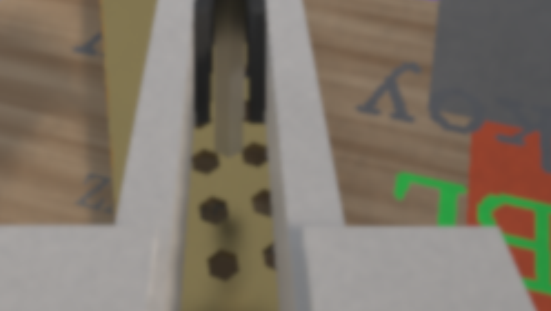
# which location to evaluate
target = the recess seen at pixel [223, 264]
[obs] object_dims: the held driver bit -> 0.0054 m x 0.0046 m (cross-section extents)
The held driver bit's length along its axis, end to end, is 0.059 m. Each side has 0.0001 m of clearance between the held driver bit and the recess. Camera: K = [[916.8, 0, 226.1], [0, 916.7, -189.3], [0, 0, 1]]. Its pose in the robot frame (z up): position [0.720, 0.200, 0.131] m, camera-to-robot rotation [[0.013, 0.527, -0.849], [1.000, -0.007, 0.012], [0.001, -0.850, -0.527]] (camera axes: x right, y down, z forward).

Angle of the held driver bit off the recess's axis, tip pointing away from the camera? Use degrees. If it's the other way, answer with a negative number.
+4
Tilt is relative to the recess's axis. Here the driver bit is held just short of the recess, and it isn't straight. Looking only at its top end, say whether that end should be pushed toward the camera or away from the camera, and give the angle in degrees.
Away from the camera, 4°
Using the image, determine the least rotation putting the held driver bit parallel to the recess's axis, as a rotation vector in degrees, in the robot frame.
[0, -4, 0]
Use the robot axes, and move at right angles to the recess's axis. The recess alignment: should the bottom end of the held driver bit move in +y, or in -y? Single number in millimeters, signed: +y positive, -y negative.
-1
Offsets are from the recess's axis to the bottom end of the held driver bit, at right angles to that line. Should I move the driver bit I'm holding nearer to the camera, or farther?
I should move it nearer.
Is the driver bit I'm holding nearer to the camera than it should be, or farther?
It's farther than it should be.
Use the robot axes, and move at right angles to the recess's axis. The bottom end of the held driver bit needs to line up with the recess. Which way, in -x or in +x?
+x
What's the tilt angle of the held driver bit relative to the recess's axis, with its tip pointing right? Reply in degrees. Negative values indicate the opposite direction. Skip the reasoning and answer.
0
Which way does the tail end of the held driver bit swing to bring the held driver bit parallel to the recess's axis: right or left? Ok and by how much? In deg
0°
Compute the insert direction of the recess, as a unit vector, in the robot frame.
[0.00, 0.00, -1.00]
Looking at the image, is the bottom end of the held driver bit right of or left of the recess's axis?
right
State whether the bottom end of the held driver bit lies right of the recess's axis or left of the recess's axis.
right
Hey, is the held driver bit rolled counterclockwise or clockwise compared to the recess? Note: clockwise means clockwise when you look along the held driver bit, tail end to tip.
clockwise
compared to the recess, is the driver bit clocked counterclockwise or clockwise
clockwise
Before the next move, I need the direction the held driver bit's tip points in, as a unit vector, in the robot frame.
[-0.08, 0.00, -1.00]
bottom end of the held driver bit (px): (229, 145)
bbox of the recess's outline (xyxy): [207, 249, 239, 281]
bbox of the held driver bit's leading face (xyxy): [214, 131, 243, 158]
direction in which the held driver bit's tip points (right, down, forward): [0.00, 0.81, 0.59]
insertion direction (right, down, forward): [0.00, 0.85, 0.53]
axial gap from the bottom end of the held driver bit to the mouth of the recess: 11 mm
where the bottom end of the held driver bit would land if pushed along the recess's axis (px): (228, 186)
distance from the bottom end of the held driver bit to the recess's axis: 14 mm
